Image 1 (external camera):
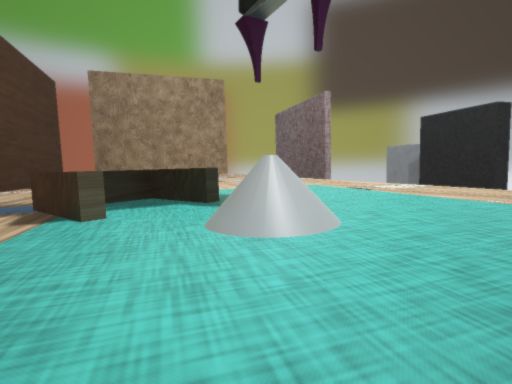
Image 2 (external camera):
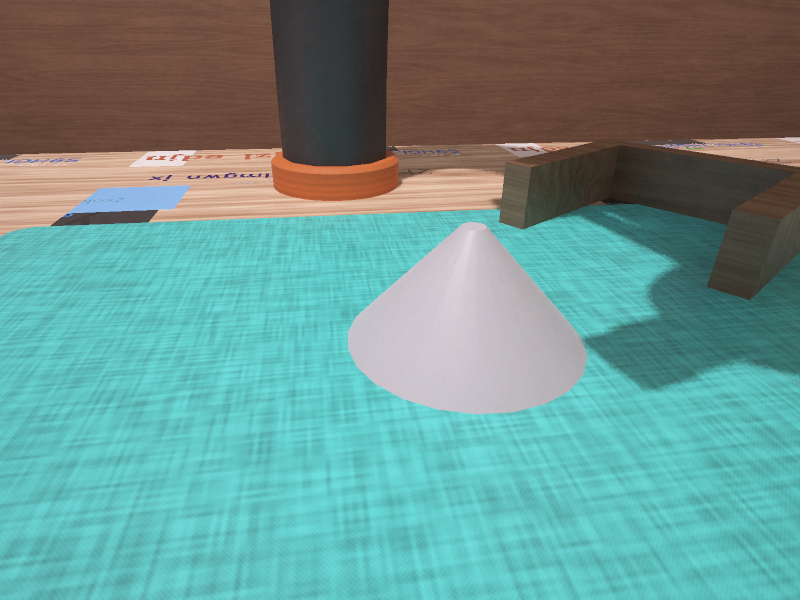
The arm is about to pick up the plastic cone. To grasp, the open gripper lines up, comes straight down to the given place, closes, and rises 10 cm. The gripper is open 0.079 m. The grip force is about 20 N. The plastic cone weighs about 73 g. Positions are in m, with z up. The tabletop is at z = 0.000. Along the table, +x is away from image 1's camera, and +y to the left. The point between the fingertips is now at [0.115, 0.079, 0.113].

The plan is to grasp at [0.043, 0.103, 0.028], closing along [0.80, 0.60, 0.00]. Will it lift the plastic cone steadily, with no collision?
No
